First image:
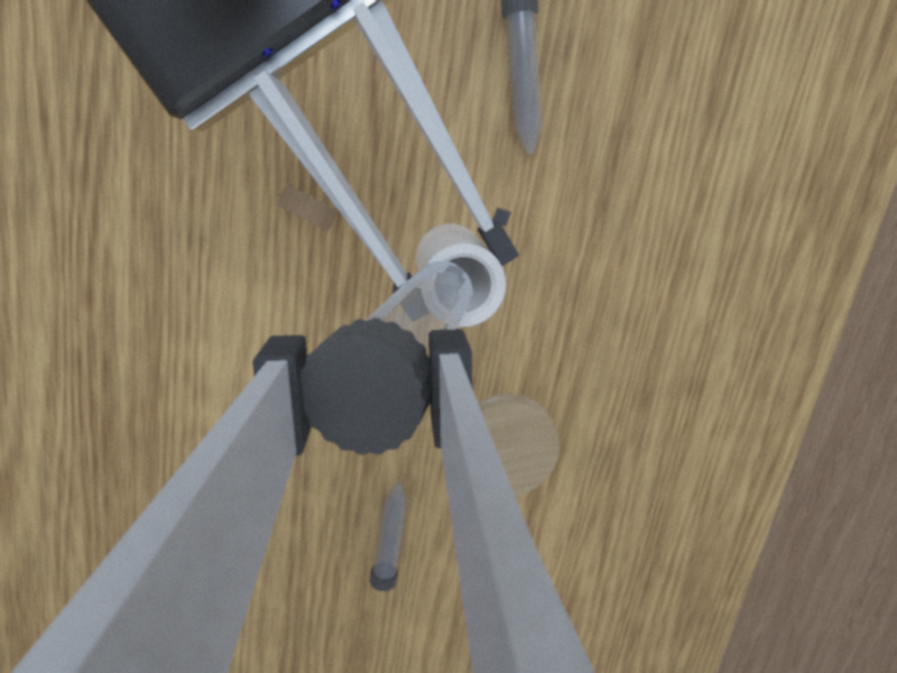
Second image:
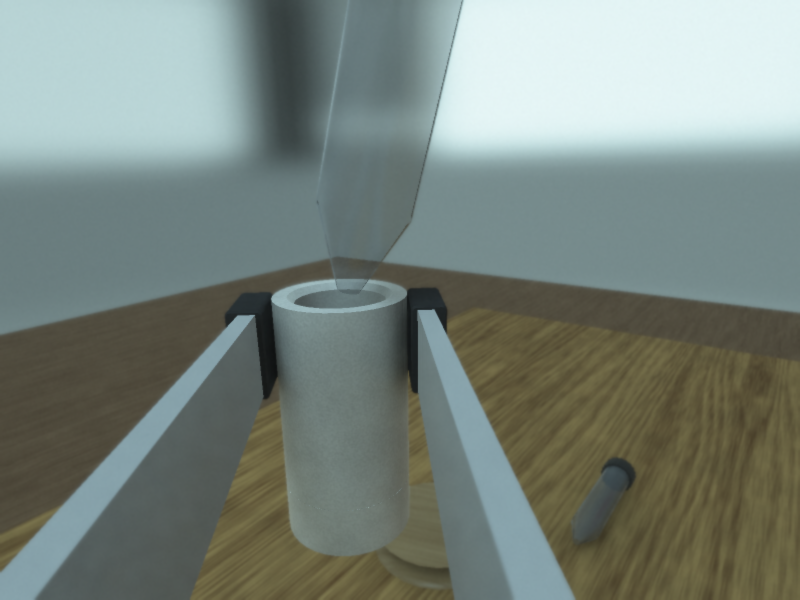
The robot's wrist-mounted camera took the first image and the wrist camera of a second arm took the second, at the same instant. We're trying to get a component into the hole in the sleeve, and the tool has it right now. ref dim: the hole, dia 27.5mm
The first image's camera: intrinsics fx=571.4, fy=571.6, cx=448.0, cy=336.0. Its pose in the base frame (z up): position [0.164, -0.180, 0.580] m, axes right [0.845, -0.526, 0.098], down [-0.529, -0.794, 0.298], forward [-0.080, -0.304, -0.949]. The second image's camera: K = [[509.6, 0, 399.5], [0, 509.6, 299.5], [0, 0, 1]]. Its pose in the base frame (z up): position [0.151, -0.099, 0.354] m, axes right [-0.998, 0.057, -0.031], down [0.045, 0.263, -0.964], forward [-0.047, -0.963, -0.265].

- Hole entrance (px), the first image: x=463, y=286
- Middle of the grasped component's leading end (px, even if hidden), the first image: x=451, y=278
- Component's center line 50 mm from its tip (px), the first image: x=429, y=307
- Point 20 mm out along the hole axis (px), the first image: x=468, y=296
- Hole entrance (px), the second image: x=340, y=293
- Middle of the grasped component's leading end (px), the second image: x=348, y=289
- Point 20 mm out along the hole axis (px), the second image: x=337, y=227
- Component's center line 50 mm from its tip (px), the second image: x=384, y=107
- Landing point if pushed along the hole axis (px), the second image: x=348, y=299
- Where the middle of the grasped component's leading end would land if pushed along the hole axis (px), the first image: x=451, y=277
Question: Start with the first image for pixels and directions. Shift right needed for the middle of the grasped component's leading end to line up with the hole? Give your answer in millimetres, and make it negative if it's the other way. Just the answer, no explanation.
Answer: 5.9
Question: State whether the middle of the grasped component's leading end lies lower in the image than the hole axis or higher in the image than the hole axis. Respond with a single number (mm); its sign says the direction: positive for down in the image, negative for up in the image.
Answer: -4.2
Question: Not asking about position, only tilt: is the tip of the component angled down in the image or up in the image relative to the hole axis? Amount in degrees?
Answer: Up, 1 degree
